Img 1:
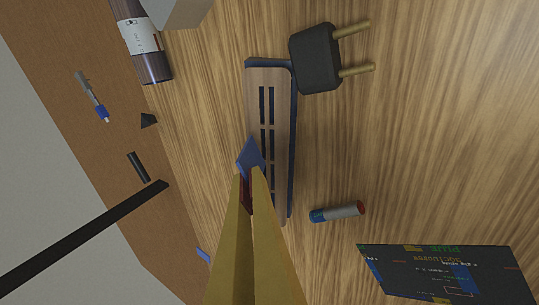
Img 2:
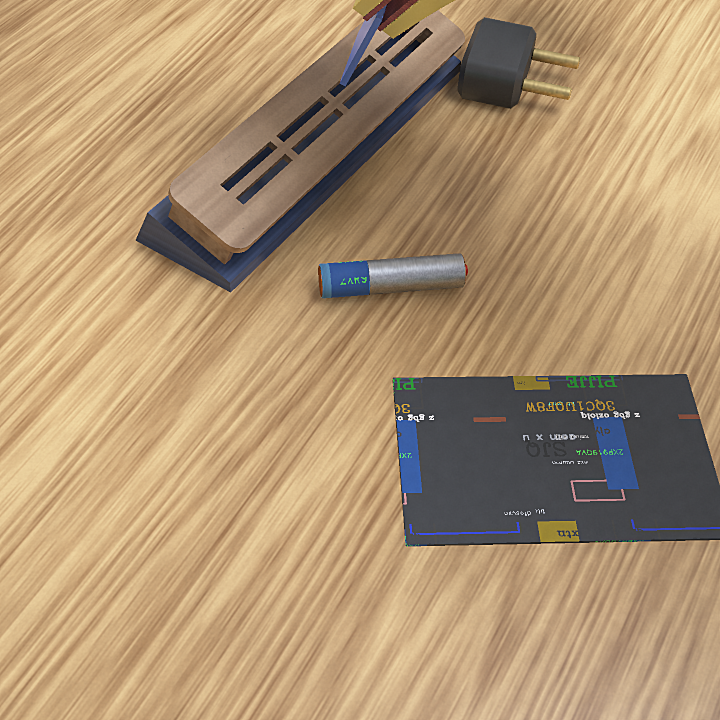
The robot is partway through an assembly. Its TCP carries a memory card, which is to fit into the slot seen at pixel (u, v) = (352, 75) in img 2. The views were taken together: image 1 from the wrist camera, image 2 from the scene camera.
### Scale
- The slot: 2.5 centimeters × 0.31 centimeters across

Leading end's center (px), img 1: [257, 149]
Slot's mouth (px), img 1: [263, 145]
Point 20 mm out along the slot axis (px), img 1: [256, 161]
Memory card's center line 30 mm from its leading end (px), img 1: [247, 177]
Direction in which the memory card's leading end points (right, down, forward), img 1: [0.19, -0.52, 0.83]
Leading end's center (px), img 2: [351, 59]
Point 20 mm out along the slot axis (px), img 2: [373, 34]
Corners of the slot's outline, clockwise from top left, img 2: [327, 91], [369, 54], [376, 60], [334, 97]
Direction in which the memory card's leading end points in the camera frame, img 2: [-0.35, 0.40, 0.84]
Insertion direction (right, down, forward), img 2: [-0.33, 0.42, 0.84]
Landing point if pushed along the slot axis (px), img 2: [345, 71]
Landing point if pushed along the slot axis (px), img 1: [259, 145]

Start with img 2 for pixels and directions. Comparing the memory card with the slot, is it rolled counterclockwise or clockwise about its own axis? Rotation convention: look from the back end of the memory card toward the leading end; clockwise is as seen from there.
Counterclockwise

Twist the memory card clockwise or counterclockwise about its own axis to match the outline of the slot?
Clockwise

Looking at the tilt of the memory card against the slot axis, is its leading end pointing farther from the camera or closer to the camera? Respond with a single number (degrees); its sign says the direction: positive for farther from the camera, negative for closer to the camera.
0

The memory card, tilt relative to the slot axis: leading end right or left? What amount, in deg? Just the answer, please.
Left, 2°
